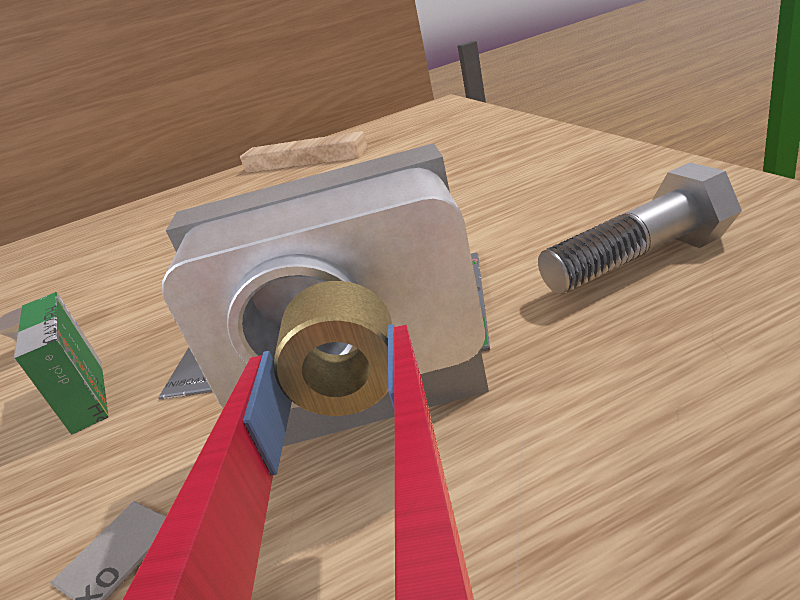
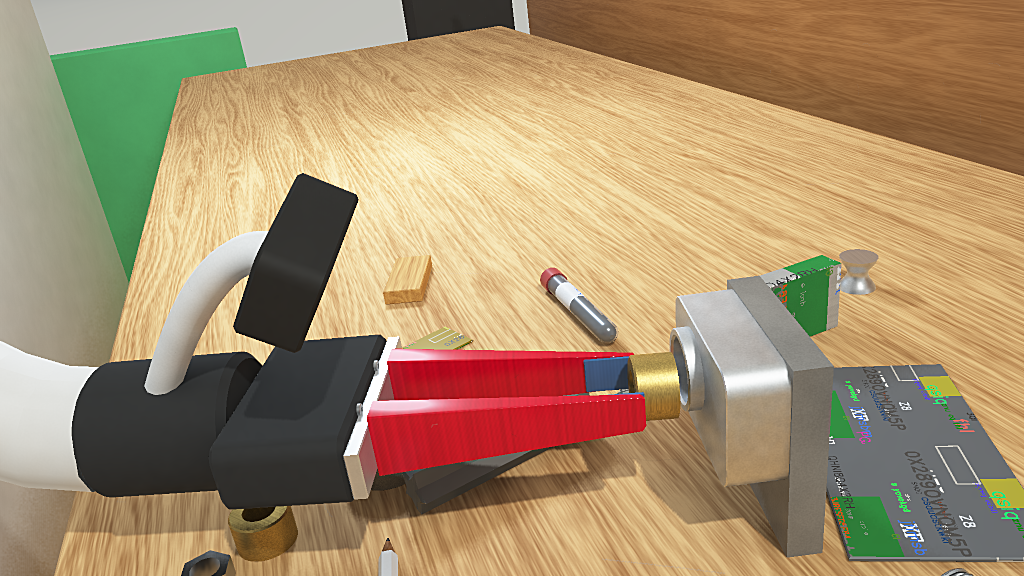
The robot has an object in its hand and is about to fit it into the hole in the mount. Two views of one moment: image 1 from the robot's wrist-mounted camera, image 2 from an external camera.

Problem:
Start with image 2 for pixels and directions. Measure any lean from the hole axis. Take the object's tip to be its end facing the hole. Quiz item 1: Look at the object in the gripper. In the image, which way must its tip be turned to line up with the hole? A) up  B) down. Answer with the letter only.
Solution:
A
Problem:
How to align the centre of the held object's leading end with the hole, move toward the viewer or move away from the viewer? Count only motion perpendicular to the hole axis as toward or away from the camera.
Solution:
away
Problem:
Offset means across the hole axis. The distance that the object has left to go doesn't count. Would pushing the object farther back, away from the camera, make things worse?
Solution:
No
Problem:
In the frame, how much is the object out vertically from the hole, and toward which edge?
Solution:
5.9 mm, toward the bottom edge
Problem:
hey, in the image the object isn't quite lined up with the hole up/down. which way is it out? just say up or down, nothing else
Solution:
down
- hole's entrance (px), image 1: (298, 327)
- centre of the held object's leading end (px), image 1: (337, 329)
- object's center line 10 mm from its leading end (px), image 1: (336, 352)
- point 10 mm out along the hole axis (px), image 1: (297, 349)
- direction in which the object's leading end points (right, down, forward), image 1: [-0.09, -0.48, 0.87]
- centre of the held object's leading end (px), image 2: (673, 385)
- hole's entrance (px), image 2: (679, 369)
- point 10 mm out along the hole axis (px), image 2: (655, 372)
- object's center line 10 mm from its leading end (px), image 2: (649, 387)
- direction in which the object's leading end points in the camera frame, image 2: [1.00, -0.08, -0.02]
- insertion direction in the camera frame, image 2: [0.99, -0.13, 0.00]
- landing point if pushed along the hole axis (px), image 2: (684, 383)
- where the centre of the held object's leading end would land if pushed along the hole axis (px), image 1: (336, 320)
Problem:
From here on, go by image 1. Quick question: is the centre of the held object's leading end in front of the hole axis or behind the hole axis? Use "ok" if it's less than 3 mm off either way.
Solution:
ok
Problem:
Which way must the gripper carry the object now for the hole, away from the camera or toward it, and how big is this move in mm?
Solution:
Away from the camera, 2.1 mm.
